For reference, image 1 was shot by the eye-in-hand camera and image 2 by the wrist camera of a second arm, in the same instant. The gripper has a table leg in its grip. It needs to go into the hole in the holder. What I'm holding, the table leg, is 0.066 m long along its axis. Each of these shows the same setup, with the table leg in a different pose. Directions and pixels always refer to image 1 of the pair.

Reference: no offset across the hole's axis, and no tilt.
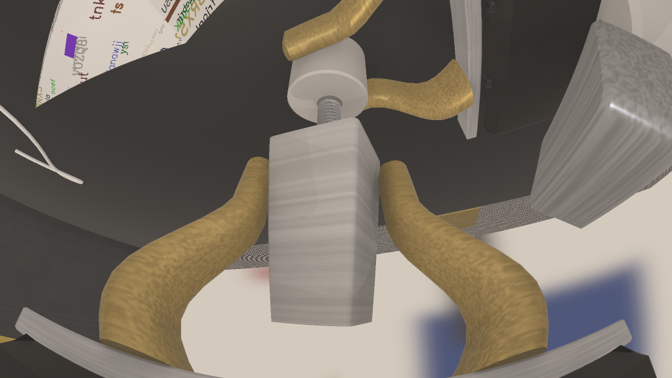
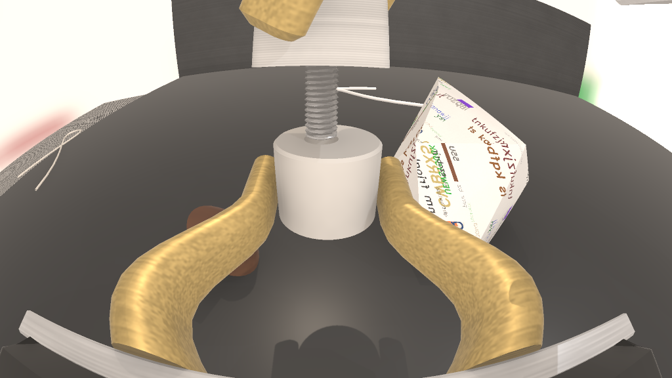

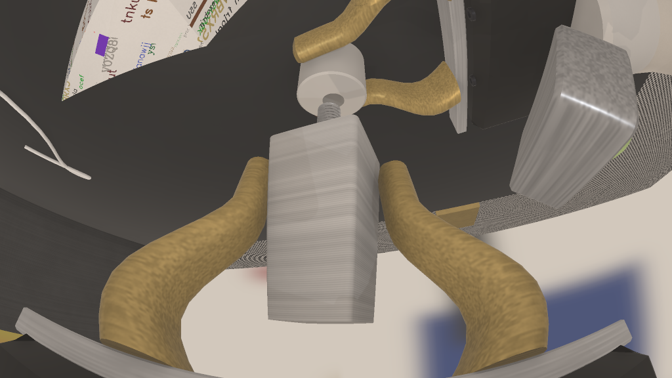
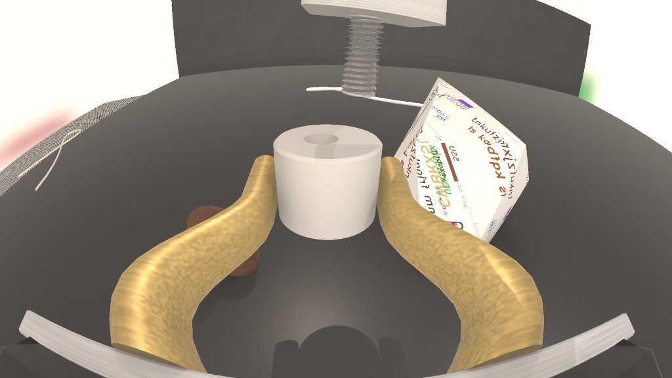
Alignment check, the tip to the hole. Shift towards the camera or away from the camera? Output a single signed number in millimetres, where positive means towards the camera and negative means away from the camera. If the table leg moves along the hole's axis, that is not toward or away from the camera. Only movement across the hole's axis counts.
-8.4
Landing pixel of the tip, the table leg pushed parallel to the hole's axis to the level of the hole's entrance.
(330, 85)

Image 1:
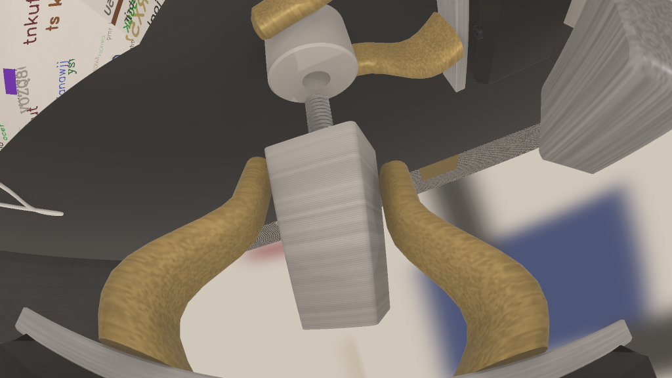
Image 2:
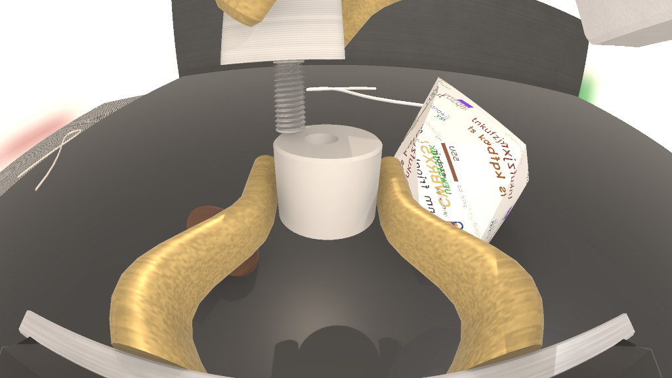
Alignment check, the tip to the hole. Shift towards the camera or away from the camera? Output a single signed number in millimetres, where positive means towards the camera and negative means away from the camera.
8.7
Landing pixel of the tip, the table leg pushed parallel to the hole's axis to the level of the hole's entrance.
(316, 97)
